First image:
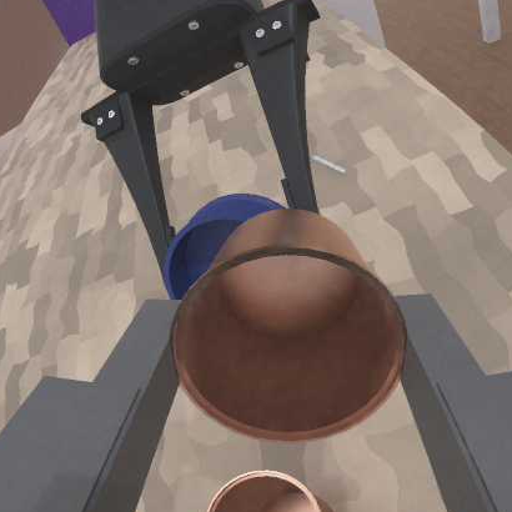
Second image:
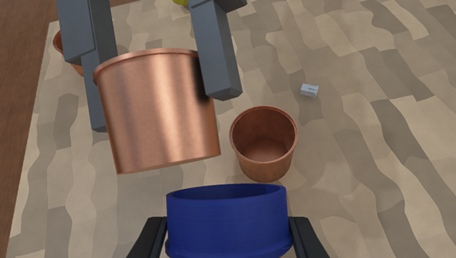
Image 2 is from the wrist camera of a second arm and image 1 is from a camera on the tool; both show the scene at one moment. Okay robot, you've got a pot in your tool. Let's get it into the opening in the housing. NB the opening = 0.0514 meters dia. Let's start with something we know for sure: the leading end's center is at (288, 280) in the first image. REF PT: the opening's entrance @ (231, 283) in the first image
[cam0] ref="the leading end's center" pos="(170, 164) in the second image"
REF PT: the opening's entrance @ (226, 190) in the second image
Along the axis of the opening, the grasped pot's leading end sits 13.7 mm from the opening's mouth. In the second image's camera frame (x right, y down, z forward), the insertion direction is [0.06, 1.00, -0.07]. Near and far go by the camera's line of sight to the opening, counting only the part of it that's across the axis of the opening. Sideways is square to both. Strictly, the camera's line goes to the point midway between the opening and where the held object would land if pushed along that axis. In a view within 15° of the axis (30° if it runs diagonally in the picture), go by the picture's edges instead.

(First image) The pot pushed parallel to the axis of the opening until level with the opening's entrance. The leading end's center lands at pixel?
(294, 264)
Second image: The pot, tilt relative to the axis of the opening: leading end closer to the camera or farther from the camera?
closer
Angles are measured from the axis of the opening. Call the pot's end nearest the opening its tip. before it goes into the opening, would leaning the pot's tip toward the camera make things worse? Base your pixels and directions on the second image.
yes
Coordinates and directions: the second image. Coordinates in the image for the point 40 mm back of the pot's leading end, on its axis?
(156, 85)
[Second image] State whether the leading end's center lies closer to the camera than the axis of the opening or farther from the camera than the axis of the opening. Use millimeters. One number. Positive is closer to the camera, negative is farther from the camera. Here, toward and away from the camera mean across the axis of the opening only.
-3.3
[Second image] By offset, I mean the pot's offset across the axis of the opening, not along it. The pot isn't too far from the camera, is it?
Yes, it is.
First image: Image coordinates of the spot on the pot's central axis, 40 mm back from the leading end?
(288, 345)
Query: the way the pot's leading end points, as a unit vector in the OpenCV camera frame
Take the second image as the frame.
[0.20, 0.97, -0.12]
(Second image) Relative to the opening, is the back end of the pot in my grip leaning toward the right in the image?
No
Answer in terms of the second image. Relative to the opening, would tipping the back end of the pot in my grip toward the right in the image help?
Yes
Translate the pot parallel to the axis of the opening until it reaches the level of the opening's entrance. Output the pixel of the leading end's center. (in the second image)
(172, 193)
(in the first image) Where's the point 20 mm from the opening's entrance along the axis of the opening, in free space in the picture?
(216, 308)
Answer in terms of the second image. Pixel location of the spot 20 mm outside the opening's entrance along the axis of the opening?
(223, 148)
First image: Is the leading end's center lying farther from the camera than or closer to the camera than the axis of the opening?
closer
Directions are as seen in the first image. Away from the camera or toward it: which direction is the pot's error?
Toward the camera.
